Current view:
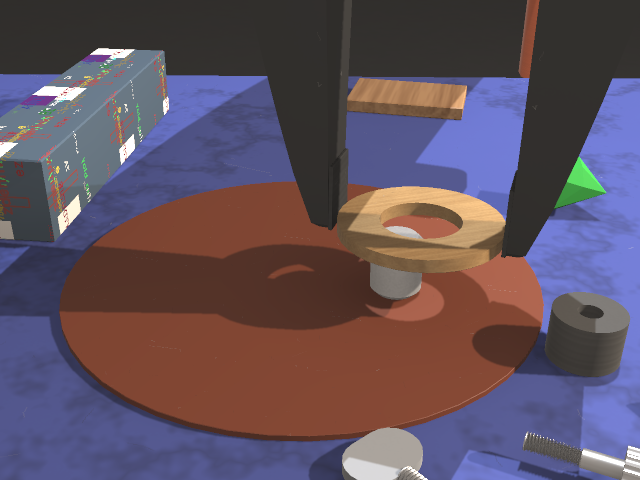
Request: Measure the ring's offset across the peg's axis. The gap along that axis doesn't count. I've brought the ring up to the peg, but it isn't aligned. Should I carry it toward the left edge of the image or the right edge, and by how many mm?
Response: The left edge, 7.0 mm
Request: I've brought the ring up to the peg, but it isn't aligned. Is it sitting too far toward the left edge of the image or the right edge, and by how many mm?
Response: The right edge, 7.0 mm
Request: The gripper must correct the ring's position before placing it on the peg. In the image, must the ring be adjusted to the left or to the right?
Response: To the left
